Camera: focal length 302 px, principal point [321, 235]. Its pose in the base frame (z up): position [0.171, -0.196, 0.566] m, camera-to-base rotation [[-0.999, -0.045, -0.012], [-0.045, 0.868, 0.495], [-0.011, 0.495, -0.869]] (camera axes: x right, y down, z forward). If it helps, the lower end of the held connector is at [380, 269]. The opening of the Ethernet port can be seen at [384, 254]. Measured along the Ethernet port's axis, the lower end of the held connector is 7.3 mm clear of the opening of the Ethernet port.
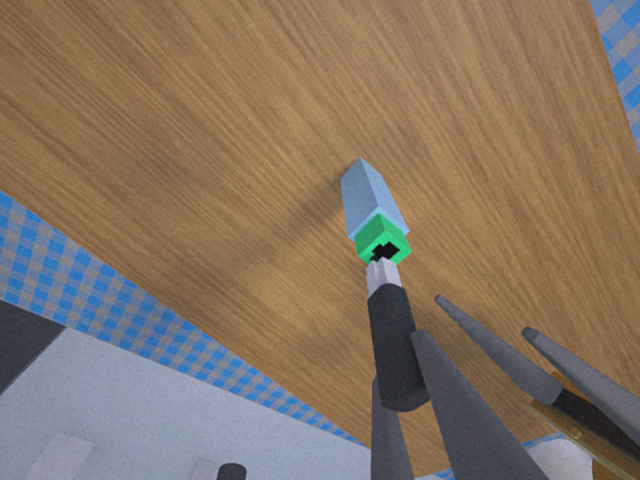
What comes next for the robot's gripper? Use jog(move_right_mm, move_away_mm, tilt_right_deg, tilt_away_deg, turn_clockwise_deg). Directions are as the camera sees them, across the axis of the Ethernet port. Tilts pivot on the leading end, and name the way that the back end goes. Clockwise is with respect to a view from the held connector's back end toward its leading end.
jog(3.3, -1.3, 3, -6, 12)
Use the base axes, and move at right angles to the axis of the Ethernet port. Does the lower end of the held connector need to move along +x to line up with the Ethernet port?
No
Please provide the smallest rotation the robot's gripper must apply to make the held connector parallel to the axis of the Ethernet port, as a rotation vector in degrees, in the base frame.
[7, 0, 0]
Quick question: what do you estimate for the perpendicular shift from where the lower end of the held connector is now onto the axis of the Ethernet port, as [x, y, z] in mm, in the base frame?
[-2.6, -2.4, 0.0]
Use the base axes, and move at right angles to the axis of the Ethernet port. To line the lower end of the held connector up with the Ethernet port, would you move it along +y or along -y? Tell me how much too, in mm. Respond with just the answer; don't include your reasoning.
2.4 mm -y
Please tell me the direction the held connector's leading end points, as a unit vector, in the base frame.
[0.00, -0.12, -0.99]
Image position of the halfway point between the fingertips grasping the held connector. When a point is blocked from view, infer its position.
[398, 356]
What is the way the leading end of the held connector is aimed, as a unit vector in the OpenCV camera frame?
[0.02, -0.59, 0.80]
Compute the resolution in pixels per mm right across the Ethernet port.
2.4
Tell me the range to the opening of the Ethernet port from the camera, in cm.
13.2 cm
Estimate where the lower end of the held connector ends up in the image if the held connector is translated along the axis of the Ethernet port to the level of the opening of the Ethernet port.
[377, 258]
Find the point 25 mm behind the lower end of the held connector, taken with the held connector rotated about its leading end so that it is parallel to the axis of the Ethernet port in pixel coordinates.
[392, 312]
